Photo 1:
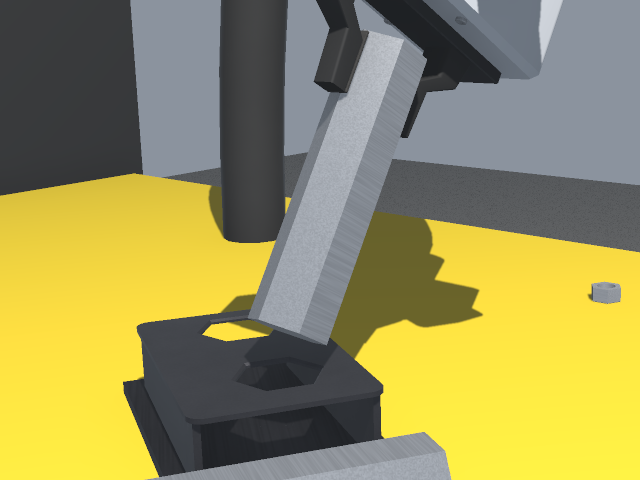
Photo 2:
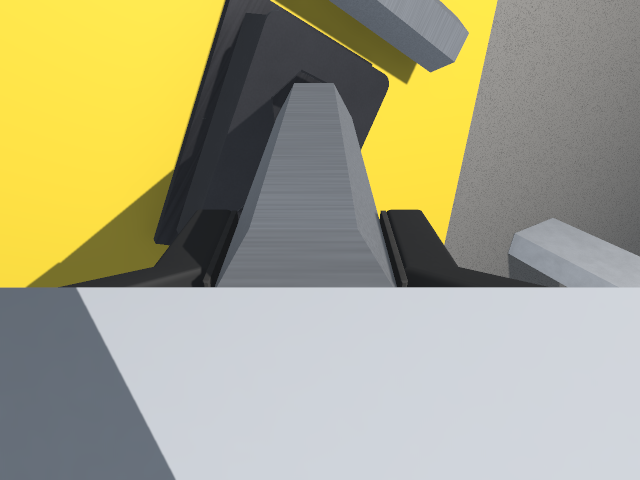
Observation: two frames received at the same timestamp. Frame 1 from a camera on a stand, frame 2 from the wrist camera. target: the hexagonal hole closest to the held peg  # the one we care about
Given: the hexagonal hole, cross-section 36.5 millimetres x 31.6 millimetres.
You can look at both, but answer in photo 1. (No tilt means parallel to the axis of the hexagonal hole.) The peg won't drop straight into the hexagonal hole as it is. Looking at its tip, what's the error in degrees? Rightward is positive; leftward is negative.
-22°
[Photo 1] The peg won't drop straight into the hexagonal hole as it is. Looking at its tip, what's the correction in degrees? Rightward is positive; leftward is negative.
+22°
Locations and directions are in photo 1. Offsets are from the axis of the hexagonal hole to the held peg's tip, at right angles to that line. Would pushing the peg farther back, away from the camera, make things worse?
Yes
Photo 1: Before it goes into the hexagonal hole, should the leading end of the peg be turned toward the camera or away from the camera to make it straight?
away
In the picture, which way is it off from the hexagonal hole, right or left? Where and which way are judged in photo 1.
right
